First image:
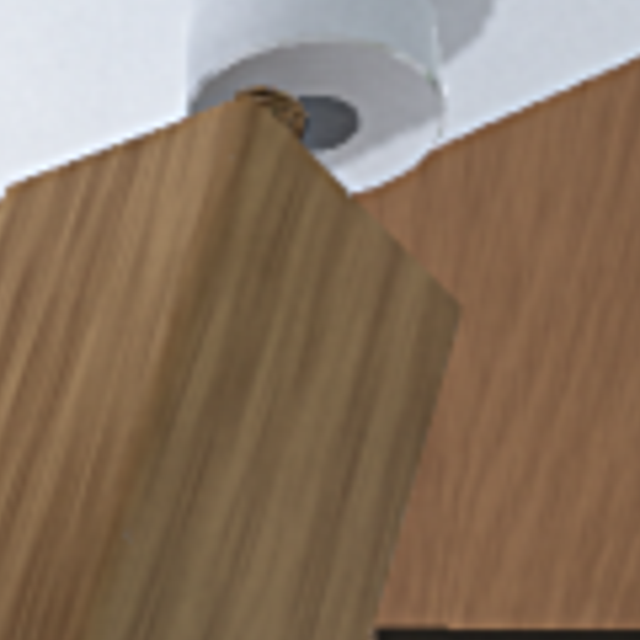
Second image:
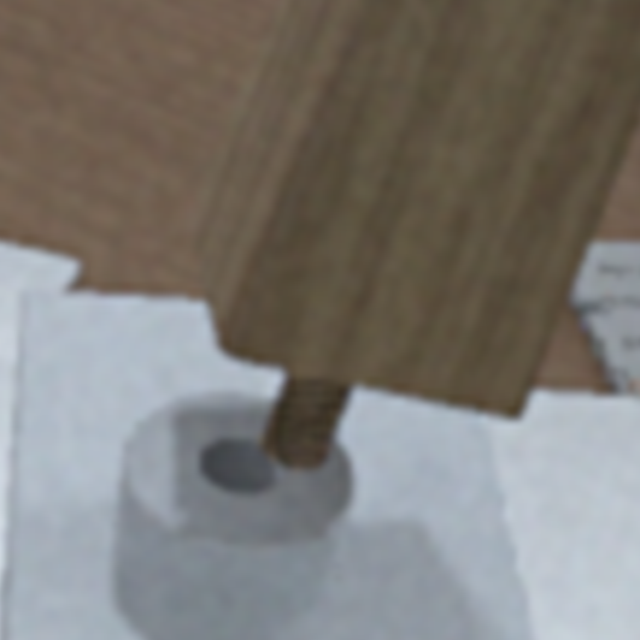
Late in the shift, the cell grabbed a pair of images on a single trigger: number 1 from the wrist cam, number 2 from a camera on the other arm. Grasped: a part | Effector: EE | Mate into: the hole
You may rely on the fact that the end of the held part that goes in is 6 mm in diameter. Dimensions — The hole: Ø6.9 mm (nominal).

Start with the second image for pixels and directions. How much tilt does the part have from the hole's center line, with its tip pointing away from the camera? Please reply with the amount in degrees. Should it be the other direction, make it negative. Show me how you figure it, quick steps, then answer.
If it were straight, the part would be seen about 49° from end-on
It's seen about 61° from end-on
Its back end leans 61 - 49 = 12° away from the camera, so its tip points towards the camera
So: -12
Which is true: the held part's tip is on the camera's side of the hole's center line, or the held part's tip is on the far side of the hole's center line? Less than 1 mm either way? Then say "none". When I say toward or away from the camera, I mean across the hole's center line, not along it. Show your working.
The second image: tip at [290, 452], hole at [239, 465]
The first image: tip at [268, 111], hole at [313, 124]
Let g be the gap along the axis, d the offset away from the second image's camera, and s the offset to the right in the second image
s ≈ 3.9 mm
In the second image it looks 1.8 mm out along the axis: 0.74 g + 0.67 d - 0.01 s = 1.8
In the first image it looks -3.2 mm across the axis (right is positive): -0.93 d - 0.38 s = -3.2
Solving: g = 0.8 mm, d = 1.8 mm
So: far side
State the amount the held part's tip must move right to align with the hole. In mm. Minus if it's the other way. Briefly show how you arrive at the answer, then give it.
Tip at [290, 452], hole at [239, 465]
Gap along the axis ≈ 0.9 mm
Pushed straight in, it lands at [289, 460]
Its miss has a component of 47.5 px right
Scale that way ≈ 12.16 px/mm
Offset = 47.5 / 12.16 = 3.9 mm
So: -3.9
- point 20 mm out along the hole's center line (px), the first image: [329, 352]
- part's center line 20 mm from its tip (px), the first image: [202, 326]
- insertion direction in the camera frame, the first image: [0.08, -0.76, 0.65]
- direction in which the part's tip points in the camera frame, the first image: [0.33, -0.71, 0.62]
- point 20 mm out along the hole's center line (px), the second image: [276, 272]
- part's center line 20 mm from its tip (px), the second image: [376, 240]
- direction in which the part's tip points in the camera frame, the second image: [-0.22, 0.82, 0.53]
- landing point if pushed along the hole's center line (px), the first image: [268, 102]
